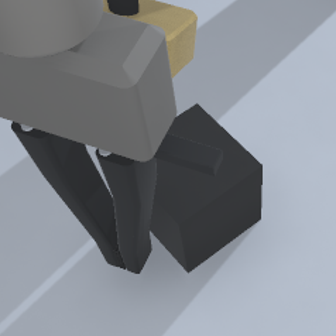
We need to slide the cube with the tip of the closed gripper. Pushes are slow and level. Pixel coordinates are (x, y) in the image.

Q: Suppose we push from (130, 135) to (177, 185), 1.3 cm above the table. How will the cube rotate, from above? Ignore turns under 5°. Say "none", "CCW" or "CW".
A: none
